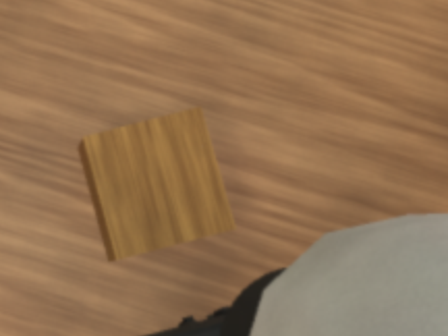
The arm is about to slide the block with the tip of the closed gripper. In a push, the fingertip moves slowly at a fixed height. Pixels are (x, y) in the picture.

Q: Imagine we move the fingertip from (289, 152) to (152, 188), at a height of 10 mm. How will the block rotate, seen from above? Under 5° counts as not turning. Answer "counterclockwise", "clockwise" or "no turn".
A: no turn
